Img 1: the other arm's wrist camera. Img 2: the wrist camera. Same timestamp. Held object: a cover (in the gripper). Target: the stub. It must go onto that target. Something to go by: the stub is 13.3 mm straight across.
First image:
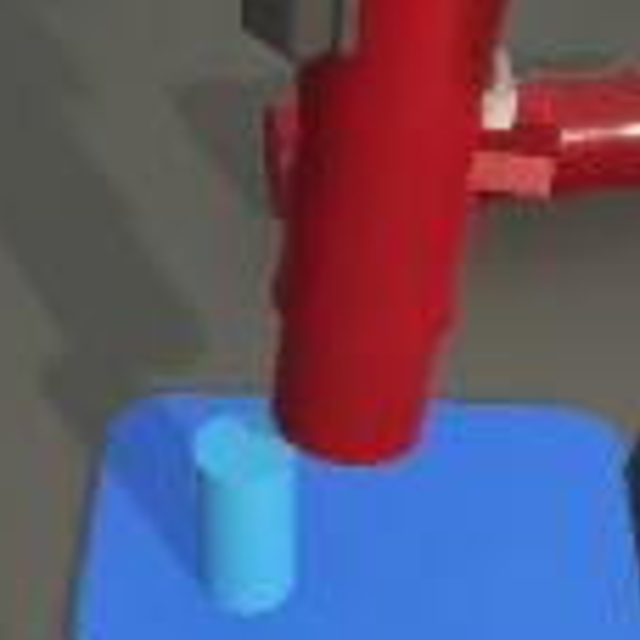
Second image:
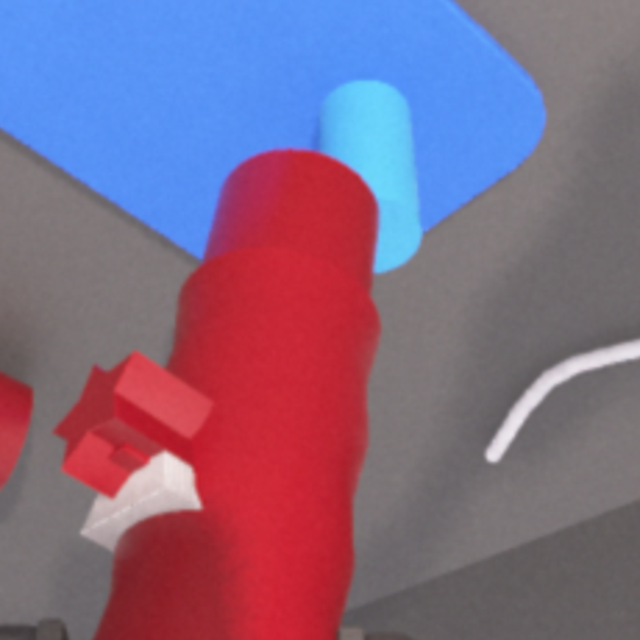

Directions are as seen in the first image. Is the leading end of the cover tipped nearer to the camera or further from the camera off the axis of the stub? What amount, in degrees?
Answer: 5° nearer
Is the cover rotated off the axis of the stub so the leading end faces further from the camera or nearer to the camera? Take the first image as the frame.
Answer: Nearer
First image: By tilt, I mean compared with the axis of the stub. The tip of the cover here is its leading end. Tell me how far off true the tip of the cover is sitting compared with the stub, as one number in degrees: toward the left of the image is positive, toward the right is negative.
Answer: 6°
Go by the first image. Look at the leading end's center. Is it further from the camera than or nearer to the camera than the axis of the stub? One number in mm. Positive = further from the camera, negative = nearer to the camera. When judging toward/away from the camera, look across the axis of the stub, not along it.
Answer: -0.5
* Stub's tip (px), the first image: (244, 446)
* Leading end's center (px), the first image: (346, 418)
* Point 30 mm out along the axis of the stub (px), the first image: (241, 261)
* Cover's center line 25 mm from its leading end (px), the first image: (370, 252)
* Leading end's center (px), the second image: (298, 213)
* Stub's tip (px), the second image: (370, 237)
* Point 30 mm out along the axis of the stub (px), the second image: (379, 420)
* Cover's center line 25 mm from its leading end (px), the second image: (269, 371)
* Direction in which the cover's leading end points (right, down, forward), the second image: [0.14, -0.81, 0.58]
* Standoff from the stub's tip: 5.8 mm
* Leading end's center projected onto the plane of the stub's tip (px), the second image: (298, 181)
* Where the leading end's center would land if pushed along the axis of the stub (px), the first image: (345, 451)
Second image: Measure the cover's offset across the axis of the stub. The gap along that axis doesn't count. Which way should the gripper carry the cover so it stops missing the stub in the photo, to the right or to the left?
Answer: It should carry it to the right.
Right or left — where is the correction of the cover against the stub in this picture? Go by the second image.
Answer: Right
